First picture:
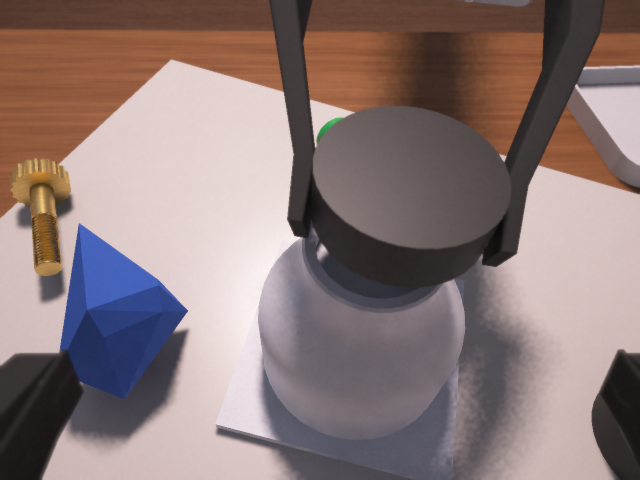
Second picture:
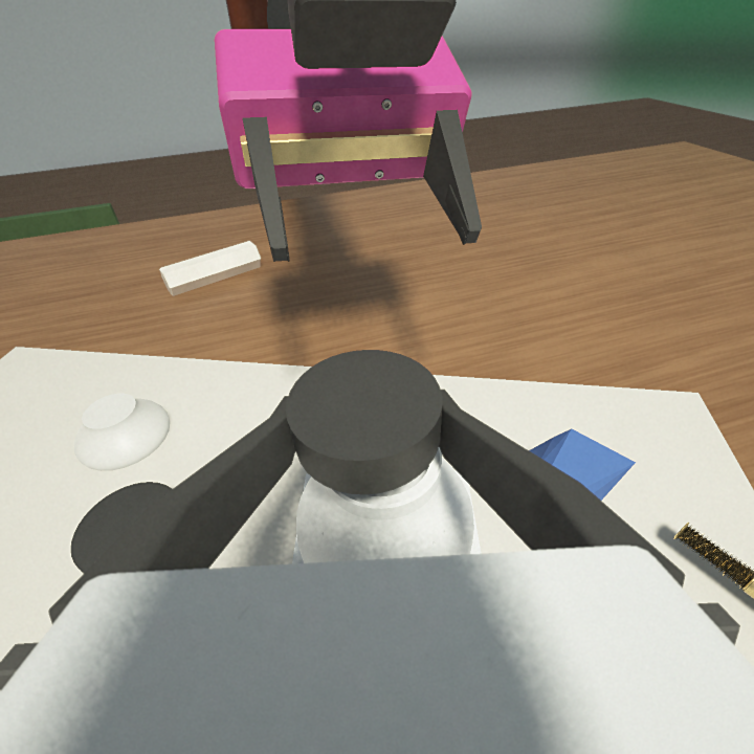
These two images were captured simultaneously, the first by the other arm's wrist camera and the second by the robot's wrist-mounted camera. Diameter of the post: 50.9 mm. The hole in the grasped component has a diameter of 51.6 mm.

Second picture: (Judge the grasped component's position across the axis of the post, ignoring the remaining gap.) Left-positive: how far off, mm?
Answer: 4.9 mm
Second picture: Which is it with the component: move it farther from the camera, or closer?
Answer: Move it farther from the camera, 2.3 mm.
